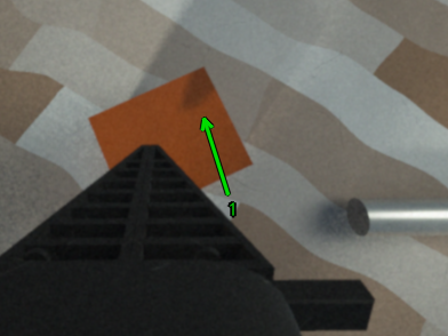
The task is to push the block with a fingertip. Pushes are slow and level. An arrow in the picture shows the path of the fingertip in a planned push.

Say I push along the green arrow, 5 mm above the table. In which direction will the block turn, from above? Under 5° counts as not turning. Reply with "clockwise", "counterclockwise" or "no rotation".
counterclockwise

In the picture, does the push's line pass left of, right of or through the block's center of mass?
Right of it

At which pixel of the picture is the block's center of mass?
[169, 145]

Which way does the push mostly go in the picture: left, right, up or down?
up

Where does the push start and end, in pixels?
From [227, 194] to [204, 119]
